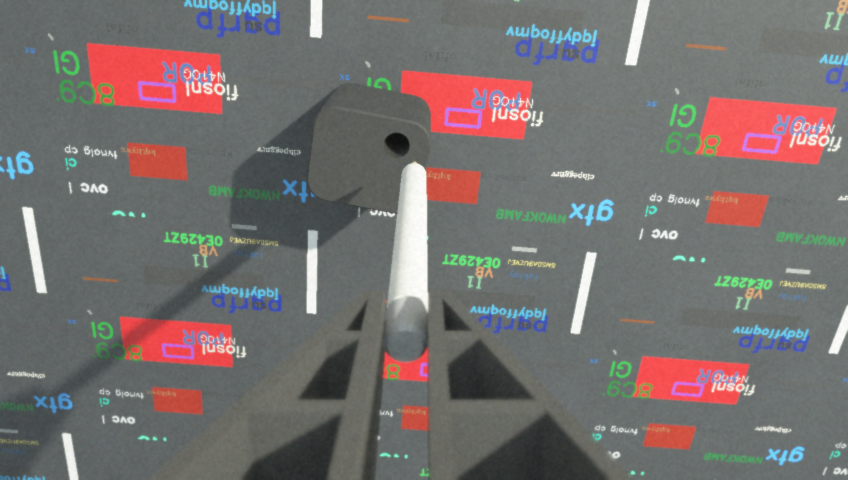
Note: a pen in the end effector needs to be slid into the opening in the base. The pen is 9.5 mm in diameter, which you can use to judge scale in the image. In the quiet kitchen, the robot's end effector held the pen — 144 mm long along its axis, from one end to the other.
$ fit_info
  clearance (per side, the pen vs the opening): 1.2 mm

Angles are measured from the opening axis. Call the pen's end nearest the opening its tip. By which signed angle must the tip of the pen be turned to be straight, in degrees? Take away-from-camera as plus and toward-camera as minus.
-2°
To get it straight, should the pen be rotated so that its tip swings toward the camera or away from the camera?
Toward the camera
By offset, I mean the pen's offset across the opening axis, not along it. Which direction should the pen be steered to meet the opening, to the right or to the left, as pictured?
It should be steered to the left.
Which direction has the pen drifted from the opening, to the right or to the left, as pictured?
It has drifted to the right.
